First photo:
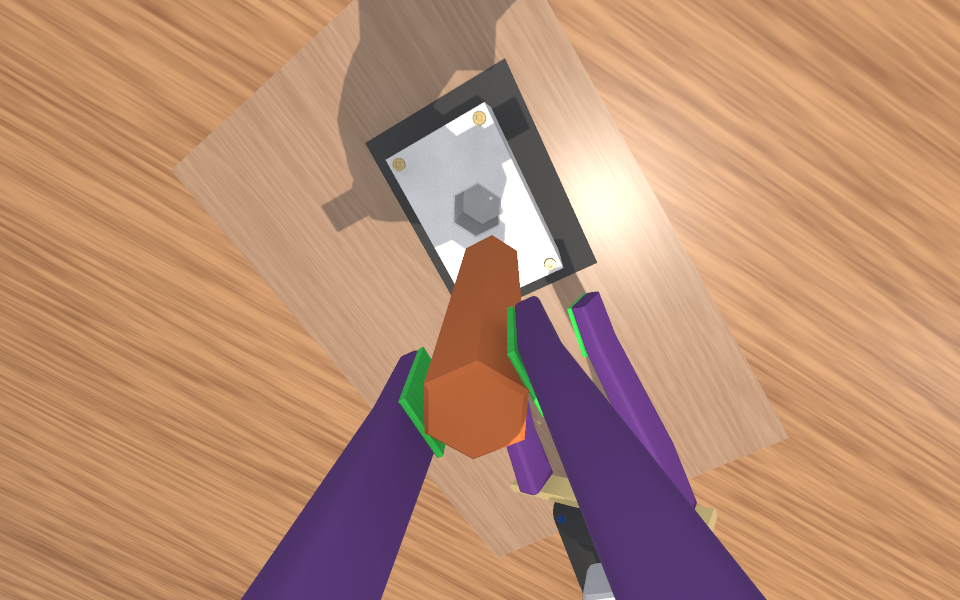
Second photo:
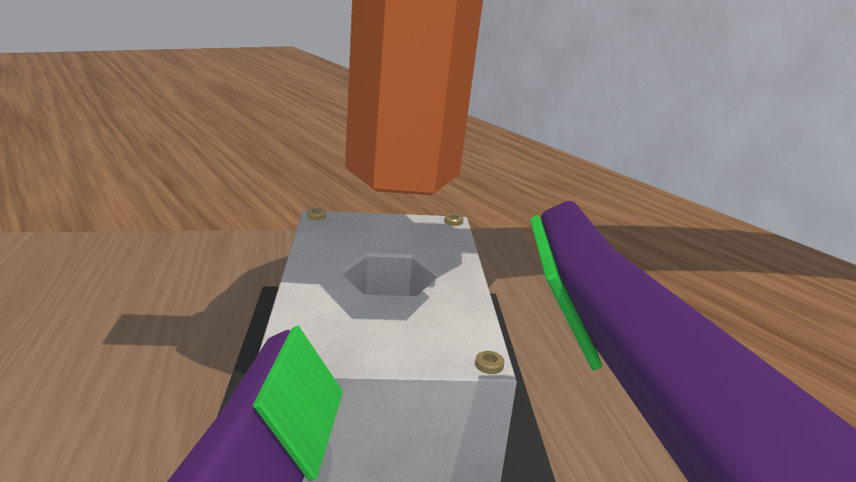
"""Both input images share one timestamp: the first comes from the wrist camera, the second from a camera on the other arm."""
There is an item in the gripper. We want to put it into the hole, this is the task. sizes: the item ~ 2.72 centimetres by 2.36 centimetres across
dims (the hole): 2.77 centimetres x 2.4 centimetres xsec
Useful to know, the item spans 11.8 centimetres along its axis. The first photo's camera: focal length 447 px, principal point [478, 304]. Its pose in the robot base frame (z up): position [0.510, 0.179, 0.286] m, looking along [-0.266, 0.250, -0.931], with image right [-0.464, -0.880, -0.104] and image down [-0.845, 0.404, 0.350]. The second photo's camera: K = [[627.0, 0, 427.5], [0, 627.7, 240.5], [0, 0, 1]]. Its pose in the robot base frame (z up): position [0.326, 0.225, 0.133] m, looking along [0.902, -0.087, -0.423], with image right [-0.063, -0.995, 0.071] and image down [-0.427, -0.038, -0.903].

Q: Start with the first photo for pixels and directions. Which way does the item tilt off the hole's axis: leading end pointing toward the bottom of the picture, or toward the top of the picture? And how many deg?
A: up, 2°
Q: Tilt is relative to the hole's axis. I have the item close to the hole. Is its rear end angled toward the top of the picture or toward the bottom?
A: Bottom
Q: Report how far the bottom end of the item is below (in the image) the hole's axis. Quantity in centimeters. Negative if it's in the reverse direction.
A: 1.83
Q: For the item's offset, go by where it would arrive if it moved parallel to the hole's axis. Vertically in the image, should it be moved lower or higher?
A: Higher
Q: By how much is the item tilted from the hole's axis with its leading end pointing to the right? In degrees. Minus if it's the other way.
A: -3
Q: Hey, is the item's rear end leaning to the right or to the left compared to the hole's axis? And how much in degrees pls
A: right, 3°
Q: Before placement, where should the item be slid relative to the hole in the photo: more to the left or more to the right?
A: It should be slid more to the left.
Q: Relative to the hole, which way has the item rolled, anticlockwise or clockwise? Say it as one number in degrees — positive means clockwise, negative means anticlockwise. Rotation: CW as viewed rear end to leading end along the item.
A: 0
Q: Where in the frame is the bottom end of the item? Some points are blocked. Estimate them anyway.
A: [490, 262]
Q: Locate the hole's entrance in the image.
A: [476, 210]
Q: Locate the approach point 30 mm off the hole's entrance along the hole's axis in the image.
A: [469, 220]
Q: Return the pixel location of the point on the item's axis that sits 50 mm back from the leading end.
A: [486, 303]
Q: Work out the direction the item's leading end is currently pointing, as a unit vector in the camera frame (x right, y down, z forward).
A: [0.06, -0.38, 0.92]
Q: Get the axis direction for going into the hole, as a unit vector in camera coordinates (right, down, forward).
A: [0.10, -0.35, 0.93]
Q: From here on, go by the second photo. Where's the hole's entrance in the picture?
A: [390, 273]
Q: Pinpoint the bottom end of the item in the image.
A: [402, 175]
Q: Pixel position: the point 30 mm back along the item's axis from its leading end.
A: [413, 46]
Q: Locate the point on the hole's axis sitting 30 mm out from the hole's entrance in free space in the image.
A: [395, 176]
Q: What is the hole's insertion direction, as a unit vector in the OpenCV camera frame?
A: [-0.07, 0.90, 0.42]
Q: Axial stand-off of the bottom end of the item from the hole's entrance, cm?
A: 3.78 cm
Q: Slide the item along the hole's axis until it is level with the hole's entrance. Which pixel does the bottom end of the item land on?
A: [394, 311]
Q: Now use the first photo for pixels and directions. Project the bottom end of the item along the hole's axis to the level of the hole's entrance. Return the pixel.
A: [496, 244]
